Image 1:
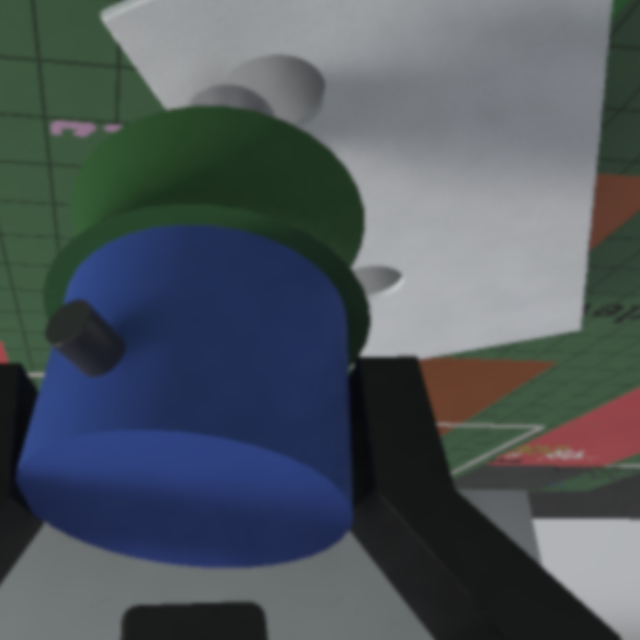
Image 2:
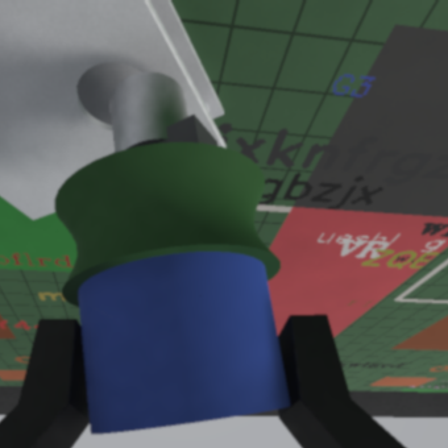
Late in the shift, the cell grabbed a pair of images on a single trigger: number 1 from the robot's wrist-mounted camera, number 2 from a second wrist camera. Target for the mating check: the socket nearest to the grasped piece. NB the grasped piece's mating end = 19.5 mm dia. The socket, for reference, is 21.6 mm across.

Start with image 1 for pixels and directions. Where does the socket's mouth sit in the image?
(270, 99)
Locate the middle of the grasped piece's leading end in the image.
(228, 126)
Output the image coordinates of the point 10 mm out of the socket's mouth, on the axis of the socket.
(274, 139)
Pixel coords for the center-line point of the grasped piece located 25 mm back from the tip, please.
(217, 214)
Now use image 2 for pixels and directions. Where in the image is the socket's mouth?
(117, 100)
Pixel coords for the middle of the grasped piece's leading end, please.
(147, 99)
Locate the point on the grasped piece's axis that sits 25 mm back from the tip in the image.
(159, 187)
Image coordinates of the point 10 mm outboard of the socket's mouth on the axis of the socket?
(115, 127)
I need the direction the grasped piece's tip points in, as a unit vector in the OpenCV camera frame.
[-0.14, -0.97, 0.20]
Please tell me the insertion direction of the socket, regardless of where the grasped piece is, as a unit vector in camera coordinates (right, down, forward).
[-0.02, -0.92, 0.40]
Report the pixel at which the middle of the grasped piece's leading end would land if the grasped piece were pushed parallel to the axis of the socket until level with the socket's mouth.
(147, 89)
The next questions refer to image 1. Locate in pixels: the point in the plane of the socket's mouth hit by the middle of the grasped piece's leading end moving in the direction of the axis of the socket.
(227, 111)
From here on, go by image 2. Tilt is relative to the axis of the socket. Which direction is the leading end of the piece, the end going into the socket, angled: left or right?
left
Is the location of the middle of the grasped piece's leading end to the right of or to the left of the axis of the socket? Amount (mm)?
8 mm right
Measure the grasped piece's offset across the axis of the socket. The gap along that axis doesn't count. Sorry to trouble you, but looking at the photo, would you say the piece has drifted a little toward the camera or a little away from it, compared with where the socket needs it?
toward
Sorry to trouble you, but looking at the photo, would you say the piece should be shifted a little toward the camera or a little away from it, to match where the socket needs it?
away
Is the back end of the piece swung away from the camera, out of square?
Yes
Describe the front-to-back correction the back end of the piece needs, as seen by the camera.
Leaning toward the camera
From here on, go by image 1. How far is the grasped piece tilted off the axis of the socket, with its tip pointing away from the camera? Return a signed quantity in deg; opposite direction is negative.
+12.4
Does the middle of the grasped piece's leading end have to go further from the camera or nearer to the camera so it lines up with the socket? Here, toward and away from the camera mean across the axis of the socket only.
nearer
